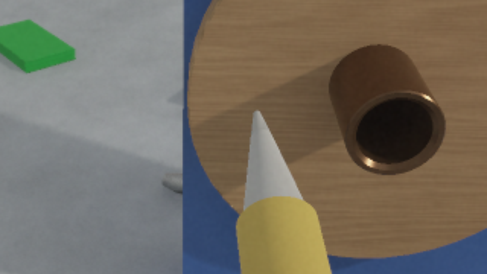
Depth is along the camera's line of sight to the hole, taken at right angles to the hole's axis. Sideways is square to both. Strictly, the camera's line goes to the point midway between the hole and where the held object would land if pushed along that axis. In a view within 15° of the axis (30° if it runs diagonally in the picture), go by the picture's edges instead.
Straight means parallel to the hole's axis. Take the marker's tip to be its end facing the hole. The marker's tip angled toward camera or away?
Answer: toward
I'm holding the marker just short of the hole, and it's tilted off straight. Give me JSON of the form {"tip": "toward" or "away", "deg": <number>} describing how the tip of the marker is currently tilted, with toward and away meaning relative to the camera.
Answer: {"tip": "toward", "deg": 9}
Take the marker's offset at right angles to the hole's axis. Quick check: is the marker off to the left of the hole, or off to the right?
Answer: It's off to the left.
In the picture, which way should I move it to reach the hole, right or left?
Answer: right
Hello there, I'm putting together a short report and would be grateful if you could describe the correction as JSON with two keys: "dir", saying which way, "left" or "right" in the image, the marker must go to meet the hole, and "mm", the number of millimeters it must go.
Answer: {"dir": "right", "mm": 29}
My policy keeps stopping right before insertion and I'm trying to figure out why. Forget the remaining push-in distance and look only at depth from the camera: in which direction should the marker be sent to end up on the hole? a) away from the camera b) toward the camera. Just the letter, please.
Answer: a
